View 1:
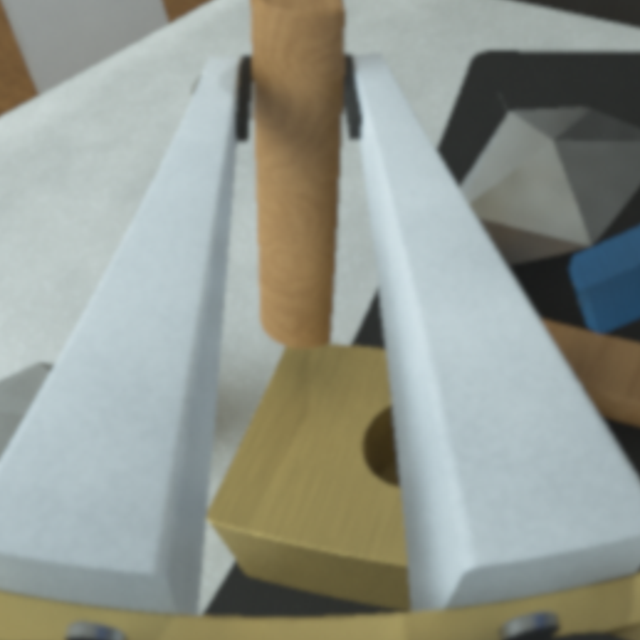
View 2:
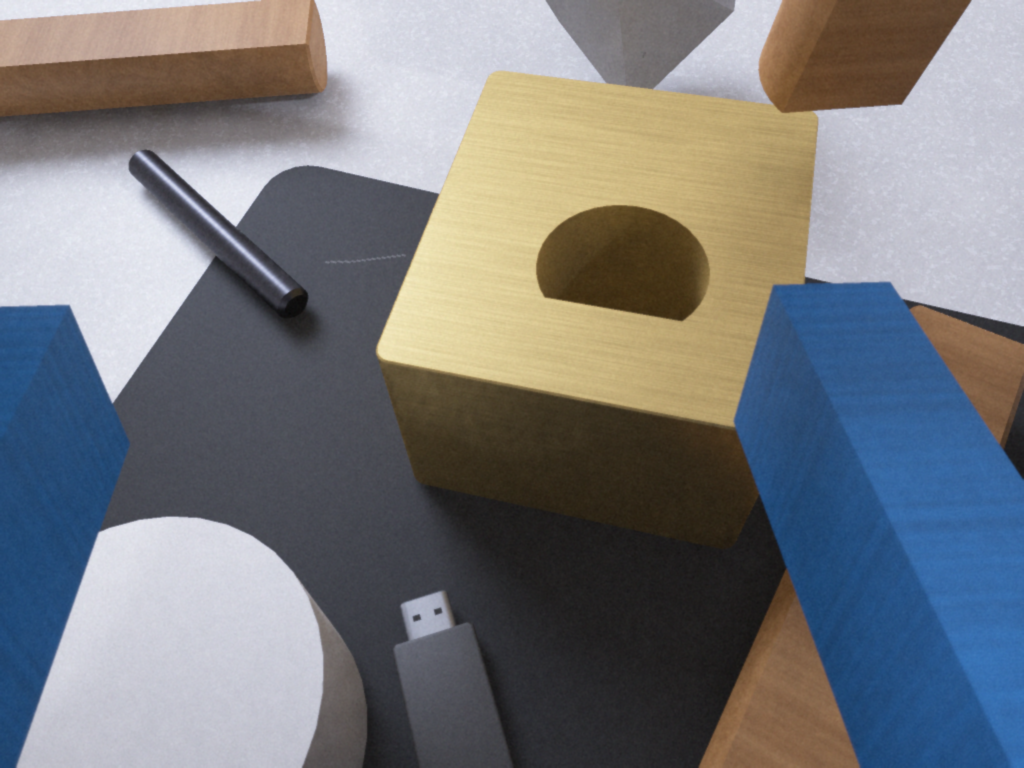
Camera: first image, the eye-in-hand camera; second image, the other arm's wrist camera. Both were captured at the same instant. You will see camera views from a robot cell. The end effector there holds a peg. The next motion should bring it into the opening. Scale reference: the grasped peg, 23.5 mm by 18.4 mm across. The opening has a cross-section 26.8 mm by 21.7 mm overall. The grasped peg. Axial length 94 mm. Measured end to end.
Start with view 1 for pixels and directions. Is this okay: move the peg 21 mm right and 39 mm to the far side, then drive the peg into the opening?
Not yet. That move goes the wrong way. Swing the peg's upper end 11° left, pivoting on its bottom. Twist it 20° clockwise, as seen from its upper end. Move the peg 21 mm right and 39 mm to the near side. Then slide it straight in.
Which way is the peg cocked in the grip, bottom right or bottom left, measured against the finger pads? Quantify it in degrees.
0°
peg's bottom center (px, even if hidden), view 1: (304, 317)
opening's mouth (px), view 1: (417, 441)
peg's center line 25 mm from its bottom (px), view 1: (305, 250)
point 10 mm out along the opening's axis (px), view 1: (414, 421)
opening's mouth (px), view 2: (622, 267)
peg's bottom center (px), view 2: (830, 78)
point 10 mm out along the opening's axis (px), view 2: (627, 222)
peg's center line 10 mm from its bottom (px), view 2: (855, 30)
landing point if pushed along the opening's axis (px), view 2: (811, 135)
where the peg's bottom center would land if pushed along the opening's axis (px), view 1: (311, 342)
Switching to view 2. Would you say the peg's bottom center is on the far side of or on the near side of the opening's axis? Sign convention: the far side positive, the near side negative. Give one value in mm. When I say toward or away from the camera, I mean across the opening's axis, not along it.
+37
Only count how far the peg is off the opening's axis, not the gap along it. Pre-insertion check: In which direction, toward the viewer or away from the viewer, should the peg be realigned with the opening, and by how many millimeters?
Toward the viewer, 37 mm
